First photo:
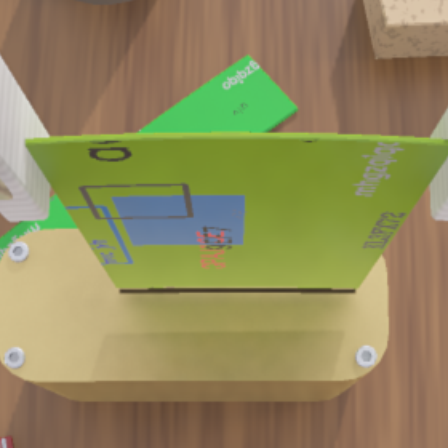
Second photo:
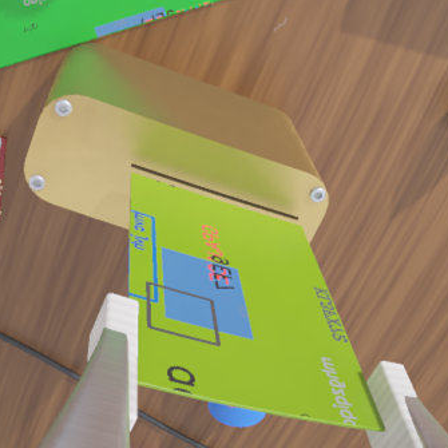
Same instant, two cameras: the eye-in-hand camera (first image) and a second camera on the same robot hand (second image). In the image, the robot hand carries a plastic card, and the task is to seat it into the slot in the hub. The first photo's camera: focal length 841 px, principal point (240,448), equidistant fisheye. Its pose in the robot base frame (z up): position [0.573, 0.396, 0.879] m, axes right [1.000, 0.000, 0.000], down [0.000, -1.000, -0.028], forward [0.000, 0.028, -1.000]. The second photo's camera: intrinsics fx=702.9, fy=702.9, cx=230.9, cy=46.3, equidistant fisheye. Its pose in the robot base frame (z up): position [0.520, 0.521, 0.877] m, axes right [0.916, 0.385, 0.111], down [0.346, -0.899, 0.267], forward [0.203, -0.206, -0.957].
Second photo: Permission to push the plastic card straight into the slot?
Yes. It's lined up and straight, so push it straight in.

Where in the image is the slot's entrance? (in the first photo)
(237,290)

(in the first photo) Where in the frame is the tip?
(237,285)

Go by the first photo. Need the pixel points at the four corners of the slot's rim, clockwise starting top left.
(124,288), (351,288), (351,293), (123,293)

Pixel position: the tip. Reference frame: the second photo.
(218,201)

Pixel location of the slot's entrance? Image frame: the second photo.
(217,193)

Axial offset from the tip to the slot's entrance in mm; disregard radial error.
5 mm

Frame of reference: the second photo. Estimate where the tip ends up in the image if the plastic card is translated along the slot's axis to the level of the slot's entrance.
(217,193)

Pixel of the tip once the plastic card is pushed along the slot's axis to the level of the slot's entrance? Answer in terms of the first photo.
(237,290)

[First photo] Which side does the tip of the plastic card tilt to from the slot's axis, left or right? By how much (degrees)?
0°
